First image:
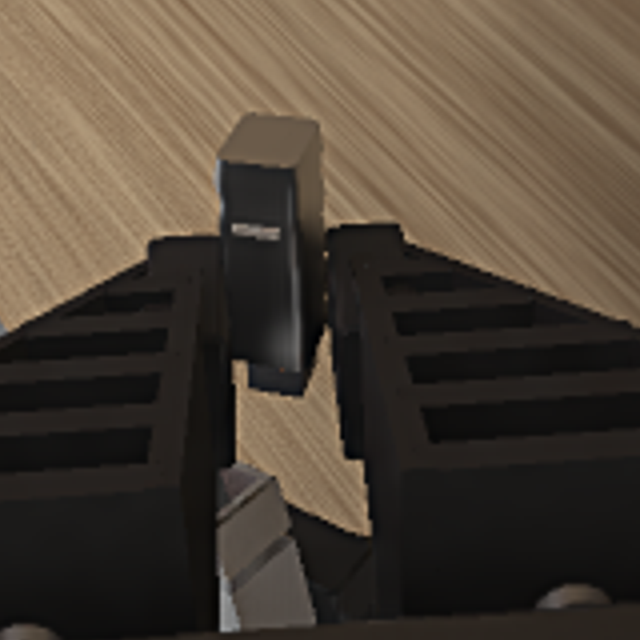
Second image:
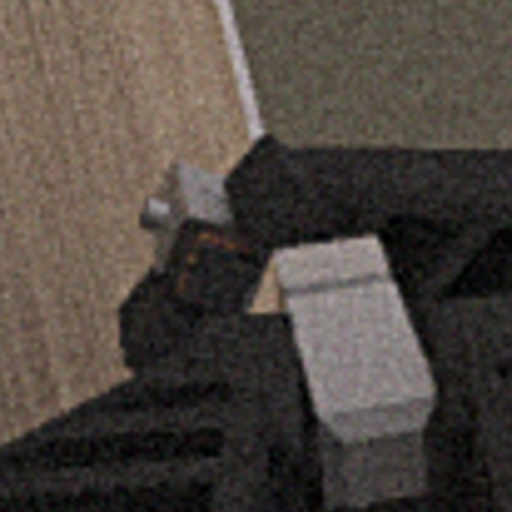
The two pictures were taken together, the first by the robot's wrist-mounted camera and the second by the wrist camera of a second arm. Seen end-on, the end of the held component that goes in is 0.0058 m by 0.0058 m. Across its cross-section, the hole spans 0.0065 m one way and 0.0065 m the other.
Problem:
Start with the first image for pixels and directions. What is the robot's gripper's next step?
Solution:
Swing the held component's rear end 7.9° to the left and 10.5° away from the viewer, pivoting on its leading end. Roll it 27.0° clockwise, as seen from its rear end. Move the held component 9.8 mm to the left and 1.9 mm toward the viewer. Then guide it straight in.

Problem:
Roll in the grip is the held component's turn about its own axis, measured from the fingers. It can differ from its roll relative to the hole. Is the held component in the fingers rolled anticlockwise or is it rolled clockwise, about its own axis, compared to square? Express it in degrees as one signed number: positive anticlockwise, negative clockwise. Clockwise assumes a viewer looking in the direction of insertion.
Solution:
-19.5
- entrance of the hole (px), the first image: [215, 487]
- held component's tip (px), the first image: [283, 376]
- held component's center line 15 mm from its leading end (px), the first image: [276, 256]
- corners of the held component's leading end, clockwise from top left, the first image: [265, 353], [318, 362], [303, 399], [248, 390]
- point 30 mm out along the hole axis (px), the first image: [141, 228]
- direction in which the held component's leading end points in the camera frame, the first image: [0.05, 0.90, 0.43]
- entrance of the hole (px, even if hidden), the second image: [327, 284]
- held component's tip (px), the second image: [221, 283]
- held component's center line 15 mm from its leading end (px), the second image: [208, 237]
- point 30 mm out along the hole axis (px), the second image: [280, 136]
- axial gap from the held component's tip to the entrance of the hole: 8.9 mm
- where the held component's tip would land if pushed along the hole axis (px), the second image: [232, 336]
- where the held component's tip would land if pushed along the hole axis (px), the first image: [302, 448]
